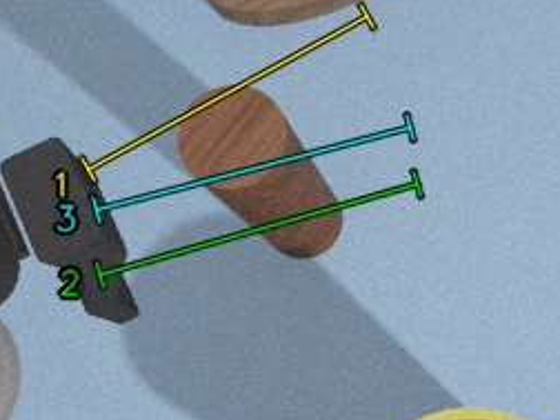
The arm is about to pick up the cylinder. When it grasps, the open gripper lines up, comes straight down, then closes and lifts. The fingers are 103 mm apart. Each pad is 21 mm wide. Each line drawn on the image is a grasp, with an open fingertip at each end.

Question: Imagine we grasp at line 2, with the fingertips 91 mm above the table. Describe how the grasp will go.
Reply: A finger catches its edge, and pushes it aside.
